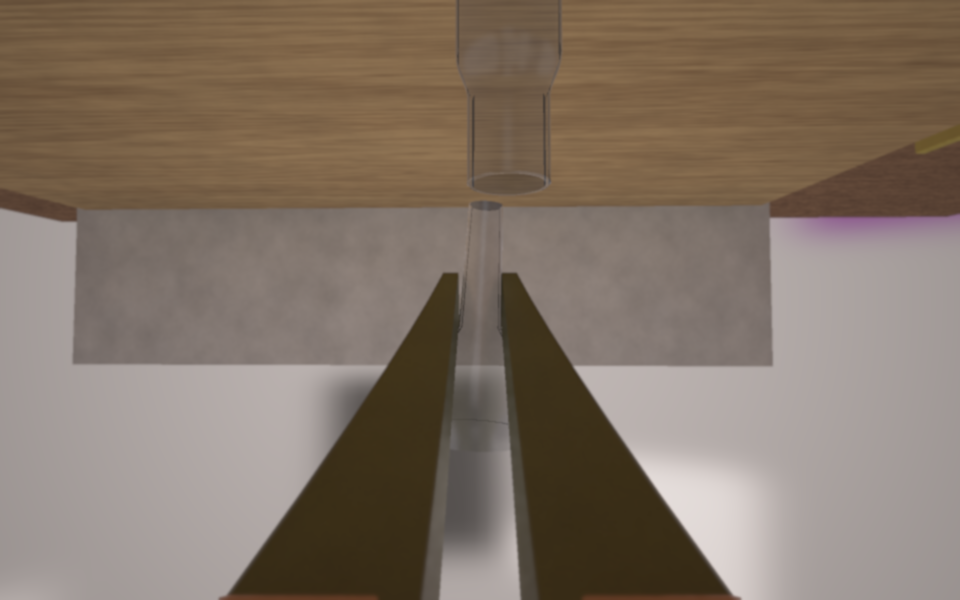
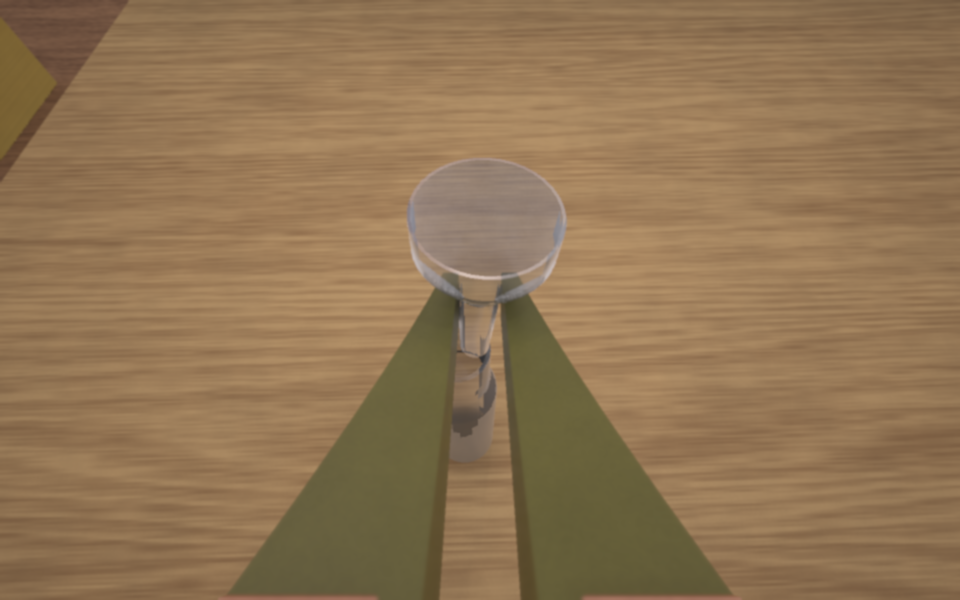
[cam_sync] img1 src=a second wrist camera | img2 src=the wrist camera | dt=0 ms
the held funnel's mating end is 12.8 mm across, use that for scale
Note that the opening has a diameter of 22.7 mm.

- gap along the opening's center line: 6.4 mm
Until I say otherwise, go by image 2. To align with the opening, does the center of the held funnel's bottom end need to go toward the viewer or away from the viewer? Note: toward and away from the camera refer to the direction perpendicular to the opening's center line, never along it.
away
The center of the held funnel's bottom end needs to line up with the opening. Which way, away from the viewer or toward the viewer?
away
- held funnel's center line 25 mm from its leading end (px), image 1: x=482, y=286
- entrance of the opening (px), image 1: x=508, y=184
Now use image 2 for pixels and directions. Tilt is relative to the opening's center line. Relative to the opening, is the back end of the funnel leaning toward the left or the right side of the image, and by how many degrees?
Toward the right side, 3 degrees
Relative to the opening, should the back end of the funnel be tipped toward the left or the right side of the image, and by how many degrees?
Toward the left side, 3 degrees
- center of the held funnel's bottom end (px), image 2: x=474, y=344
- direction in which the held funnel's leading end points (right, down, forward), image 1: [0.05, -1.00, 0.03]
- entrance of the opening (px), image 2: x=456, y=349
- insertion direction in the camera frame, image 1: [0.00, -1.00, 0.03]
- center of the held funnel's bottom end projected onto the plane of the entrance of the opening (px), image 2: x=474, y=351
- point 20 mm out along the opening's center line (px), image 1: x=508, y=249
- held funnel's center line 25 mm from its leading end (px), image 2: x=478, y=309
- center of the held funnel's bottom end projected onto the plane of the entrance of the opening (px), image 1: x=486, y=184
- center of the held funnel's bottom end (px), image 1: x=486, y=204
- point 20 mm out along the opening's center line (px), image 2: x=453, y=324
